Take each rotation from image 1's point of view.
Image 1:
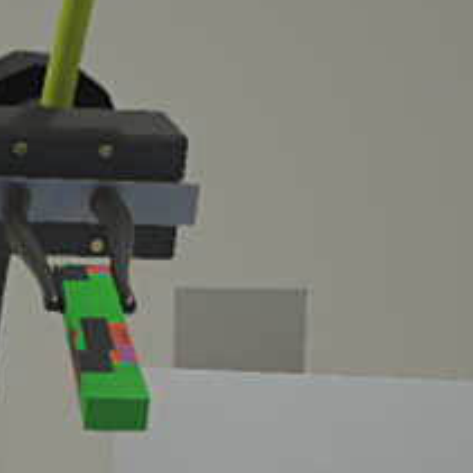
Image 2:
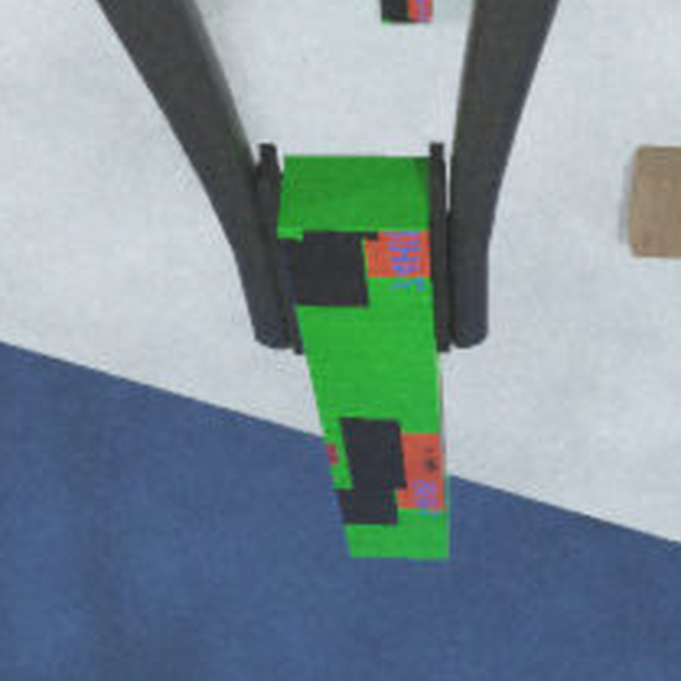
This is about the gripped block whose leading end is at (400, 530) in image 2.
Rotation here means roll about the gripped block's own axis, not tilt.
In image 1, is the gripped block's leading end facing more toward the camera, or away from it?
toward
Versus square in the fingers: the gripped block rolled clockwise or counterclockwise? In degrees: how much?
counterclockwise, 2°
